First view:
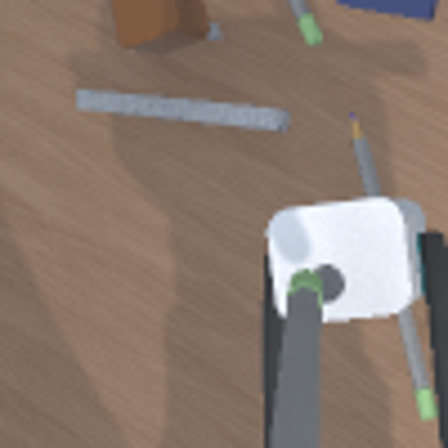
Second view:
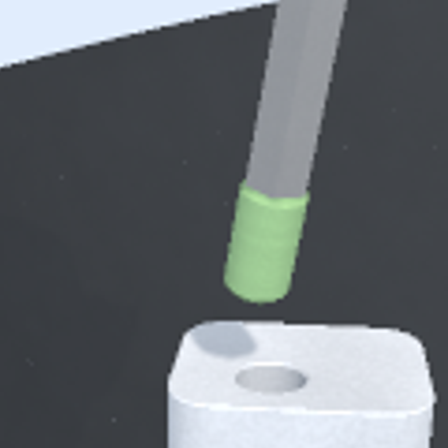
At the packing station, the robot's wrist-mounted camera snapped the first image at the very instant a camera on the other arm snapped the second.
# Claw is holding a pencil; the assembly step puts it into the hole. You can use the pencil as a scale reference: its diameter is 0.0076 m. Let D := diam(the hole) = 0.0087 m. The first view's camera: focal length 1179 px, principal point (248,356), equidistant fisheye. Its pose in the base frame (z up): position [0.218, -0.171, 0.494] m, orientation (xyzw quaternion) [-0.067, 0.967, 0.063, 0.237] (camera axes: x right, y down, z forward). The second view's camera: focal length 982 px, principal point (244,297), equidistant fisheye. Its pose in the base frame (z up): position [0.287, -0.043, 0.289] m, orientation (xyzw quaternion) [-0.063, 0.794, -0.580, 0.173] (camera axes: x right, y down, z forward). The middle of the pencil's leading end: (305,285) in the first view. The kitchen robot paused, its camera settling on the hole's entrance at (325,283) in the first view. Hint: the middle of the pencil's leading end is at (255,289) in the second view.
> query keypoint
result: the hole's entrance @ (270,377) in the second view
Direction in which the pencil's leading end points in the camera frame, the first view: [0.06, -0.32, 0.94]
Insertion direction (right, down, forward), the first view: [0.25, -0.12, 0.96]
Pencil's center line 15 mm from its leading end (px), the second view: (277,176)
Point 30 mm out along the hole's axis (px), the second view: (278,130)
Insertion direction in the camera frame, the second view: [-0.02, 0.94, 0.34]
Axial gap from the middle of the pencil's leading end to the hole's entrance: 10.9 mm
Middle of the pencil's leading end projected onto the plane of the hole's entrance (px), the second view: (253,374)
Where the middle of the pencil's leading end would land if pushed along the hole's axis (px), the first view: (315,281)

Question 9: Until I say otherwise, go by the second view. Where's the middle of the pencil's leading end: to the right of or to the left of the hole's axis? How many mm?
2.2 mm left

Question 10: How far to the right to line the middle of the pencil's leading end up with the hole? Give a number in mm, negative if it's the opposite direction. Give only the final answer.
2.2

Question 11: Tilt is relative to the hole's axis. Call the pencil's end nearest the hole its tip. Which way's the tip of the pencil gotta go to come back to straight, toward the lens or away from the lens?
Toward

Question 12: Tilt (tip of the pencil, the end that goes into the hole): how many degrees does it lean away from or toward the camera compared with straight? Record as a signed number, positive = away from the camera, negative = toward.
13°

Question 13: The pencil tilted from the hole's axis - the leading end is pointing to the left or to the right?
Left

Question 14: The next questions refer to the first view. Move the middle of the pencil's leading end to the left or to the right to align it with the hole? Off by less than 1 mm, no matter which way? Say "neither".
Right

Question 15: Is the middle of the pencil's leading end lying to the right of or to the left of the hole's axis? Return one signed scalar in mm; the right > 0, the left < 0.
-2.3

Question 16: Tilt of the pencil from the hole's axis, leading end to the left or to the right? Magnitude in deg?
10° left

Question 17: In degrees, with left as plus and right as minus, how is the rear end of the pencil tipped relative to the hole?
-10°

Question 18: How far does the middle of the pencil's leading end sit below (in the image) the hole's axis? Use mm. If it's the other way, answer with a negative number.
-0.3
